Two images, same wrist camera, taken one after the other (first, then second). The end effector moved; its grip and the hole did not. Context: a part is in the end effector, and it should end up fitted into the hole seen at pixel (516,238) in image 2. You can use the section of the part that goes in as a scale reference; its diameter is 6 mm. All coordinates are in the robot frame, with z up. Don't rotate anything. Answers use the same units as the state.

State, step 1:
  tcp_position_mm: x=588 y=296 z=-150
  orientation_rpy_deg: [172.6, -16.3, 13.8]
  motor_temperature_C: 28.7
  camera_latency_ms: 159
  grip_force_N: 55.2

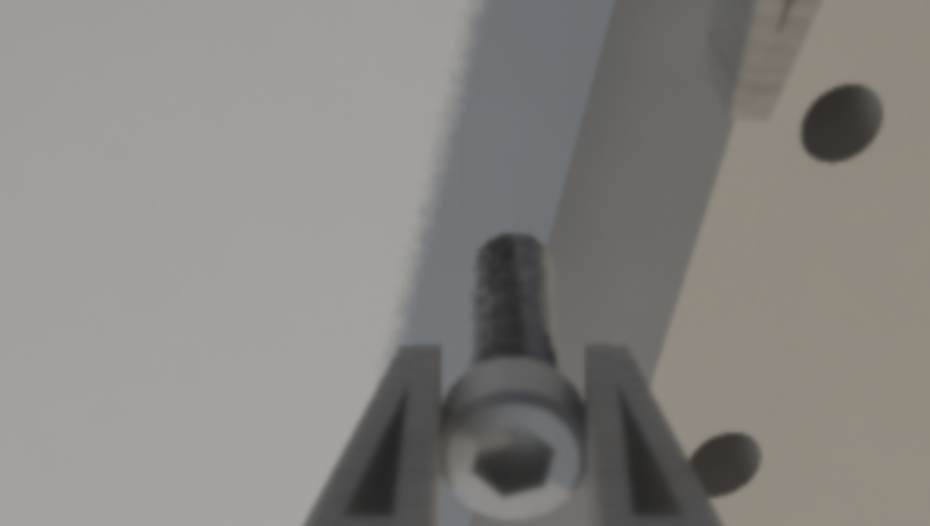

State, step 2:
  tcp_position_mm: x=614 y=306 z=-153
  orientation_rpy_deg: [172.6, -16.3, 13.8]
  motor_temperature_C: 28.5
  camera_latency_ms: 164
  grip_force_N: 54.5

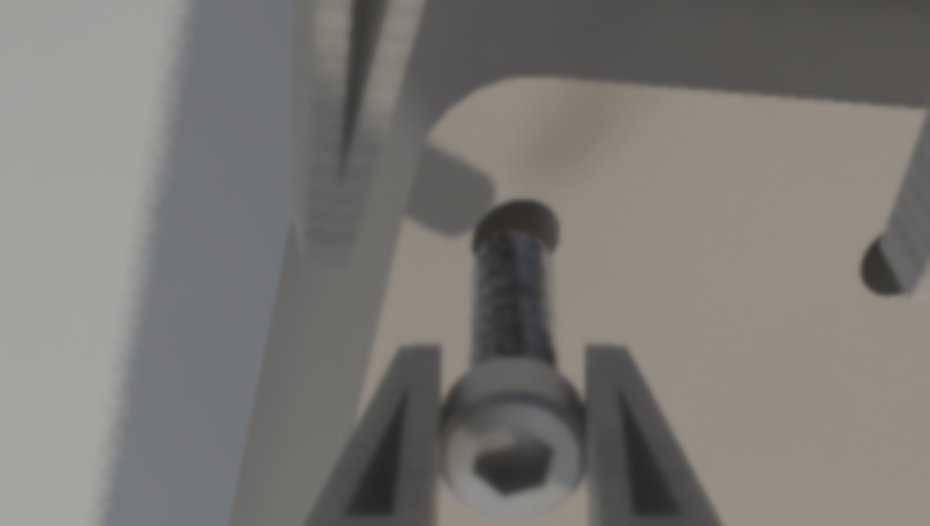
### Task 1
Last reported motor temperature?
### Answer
28.5 C
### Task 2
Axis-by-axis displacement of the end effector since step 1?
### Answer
x=26 y=10 z=-3
